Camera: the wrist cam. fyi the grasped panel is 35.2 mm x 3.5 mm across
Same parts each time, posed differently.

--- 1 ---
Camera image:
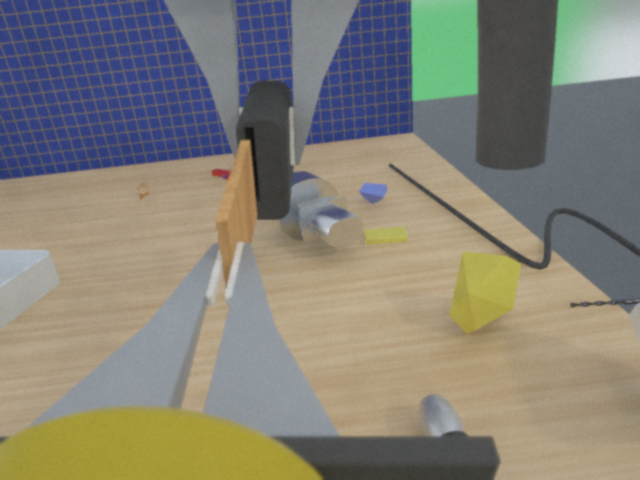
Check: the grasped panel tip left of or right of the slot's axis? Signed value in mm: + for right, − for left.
+0.1

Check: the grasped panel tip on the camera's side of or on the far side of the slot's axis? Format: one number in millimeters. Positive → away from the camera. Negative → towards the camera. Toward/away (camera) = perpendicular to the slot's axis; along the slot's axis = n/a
+0.2

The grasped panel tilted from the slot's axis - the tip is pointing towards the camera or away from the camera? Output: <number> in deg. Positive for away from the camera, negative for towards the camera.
+0.1

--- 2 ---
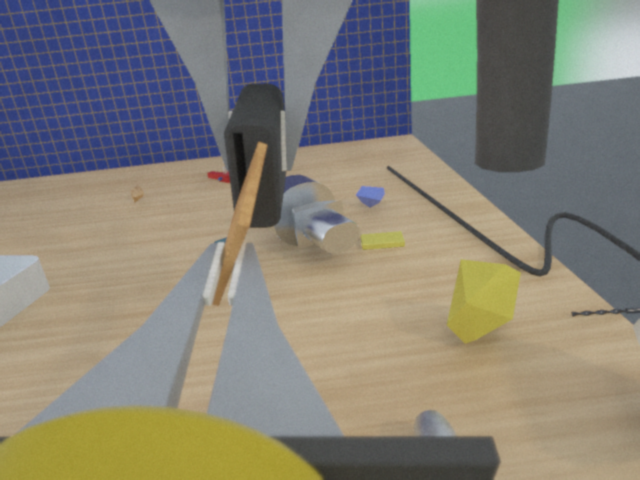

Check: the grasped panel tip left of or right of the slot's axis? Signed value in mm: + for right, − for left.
+3.9

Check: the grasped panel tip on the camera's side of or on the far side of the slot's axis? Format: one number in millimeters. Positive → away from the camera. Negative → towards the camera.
+0.4

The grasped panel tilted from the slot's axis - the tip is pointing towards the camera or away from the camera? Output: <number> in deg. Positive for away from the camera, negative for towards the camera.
0.0

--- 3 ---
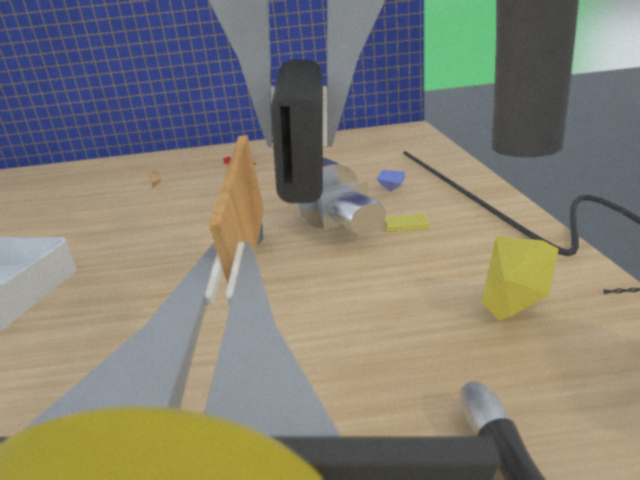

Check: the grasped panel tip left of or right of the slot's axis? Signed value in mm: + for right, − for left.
-12.0

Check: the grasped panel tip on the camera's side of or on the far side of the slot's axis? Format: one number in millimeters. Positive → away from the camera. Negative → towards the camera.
+10.3

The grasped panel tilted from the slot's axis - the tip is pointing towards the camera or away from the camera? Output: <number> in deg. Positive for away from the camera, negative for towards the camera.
-2.2

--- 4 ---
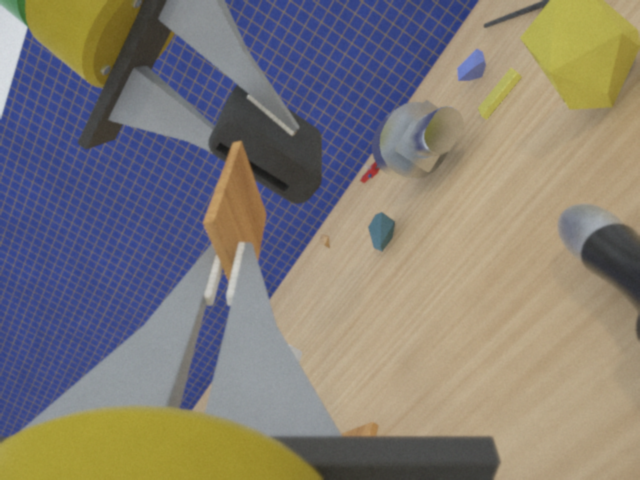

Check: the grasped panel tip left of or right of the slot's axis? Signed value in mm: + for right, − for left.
+0.1

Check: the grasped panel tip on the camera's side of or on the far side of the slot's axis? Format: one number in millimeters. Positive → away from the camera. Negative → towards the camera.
-0.2

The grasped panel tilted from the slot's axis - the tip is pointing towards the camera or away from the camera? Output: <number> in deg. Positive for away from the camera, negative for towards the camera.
+0.2

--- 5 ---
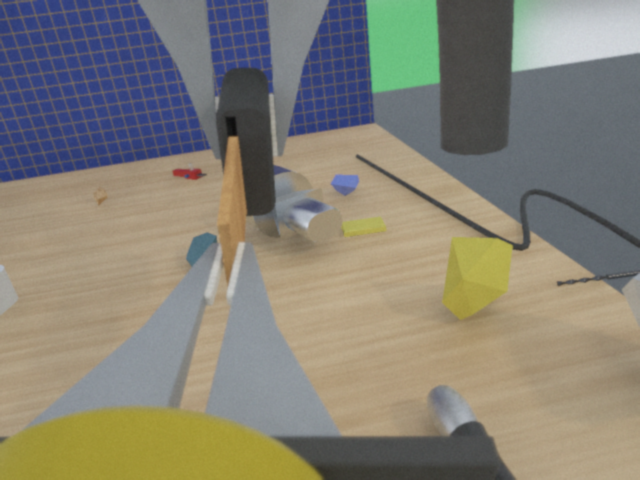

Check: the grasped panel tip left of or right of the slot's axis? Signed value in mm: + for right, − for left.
+1.7

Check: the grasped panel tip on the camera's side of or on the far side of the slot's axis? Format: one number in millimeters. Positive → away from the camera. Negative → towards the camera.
+7.2

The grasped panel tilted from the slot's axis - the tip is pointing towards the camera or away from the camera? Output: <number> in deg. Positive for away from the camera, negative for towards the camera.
-2.0
